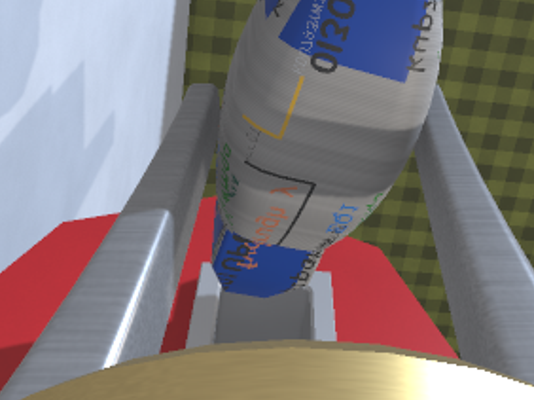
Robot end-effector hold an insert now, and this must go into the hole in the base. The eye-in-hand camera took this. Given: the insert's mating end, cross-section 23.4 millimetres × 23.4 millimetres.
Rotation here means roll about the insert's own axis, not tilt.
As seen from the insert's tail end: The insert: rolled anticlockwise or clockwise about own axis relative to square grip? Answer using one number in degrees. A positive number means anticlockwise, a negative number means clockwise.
+7

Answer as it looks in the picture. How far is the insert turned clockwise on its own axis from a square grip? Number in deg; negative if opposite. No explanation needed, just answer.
-7

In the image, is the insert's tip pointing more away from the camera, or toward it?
away

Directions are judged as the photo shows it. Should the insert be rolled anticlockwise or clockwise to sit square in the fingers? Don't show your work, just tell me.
clockwise

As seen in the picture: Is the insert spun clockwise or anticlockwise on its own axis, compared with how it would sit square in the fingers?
anticlockwise
